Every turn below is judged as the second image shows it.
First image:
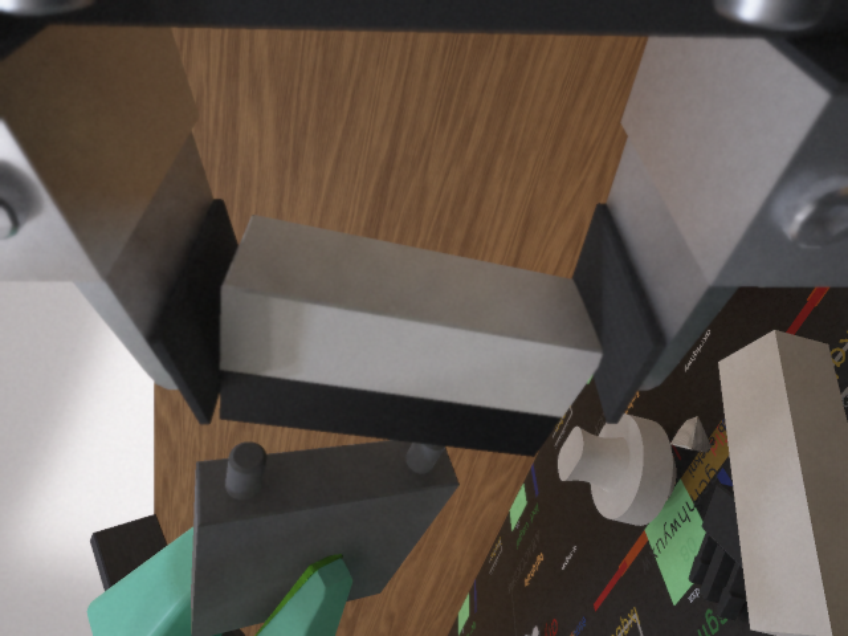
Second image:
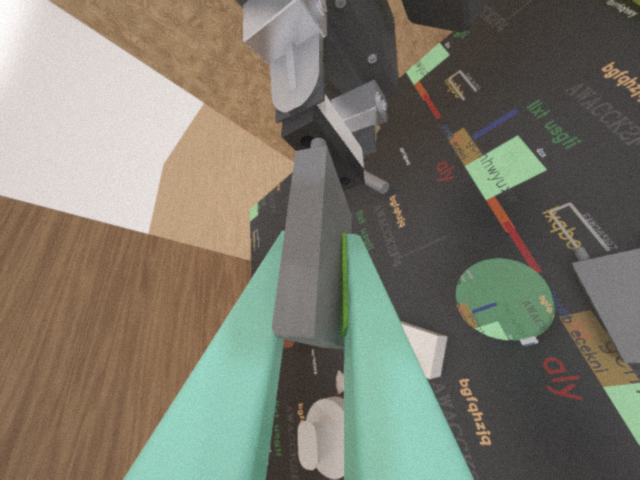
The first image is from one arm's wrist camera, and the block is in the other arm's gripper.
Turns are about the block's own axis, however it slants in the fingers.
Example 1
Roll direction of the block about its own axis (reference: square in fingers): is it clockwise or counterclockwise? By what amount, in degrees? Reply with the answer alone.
Counterclockwise, 18.2°
